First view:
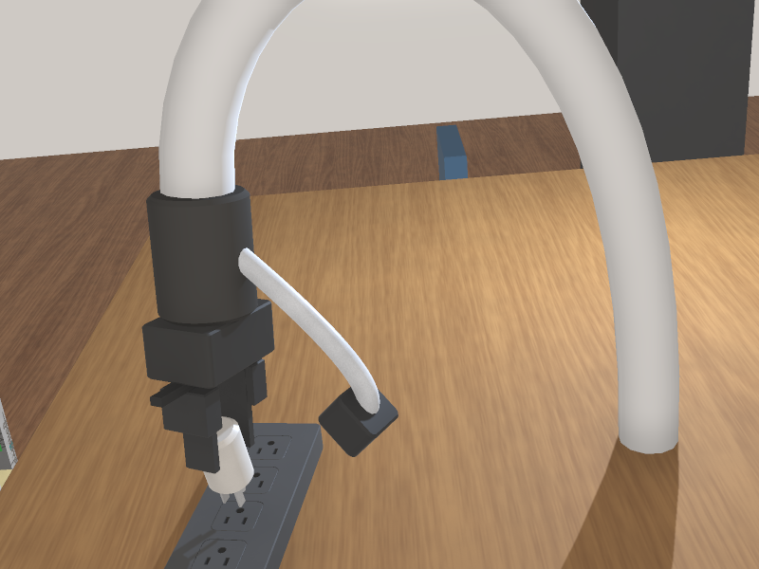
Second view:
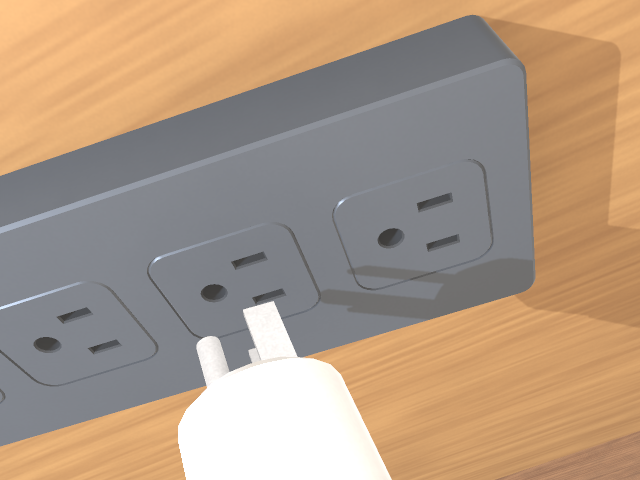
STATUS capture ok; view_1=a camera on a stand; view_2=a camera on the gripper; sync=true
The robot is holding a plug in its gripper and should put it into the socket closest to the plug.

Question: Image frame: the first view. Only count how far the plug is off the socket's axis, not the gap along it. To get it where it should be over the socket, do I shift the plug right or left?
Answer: left

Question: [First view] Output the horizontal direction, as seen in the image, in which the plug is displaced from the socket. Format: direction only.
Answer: right

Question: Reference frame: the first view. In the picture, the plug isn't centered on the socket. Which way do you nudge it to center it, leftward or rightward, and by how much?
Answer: Leftward, 2.7 mm

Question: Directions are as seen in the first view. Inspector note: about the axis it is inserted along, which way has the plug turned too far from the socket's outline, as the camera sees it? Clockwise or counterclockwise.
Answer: clockwise

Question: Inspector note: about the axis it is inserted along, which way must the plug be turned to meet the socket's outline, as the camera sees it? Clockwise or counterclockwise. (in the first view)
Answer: counterclockwise

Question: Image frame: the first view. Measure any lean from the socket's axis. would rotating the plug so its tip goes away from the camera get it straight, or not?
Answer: no

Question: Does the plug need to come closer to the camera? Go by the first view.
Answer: No.

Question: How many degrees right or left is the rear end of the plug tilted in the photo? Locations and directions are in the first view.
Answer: 7° left.
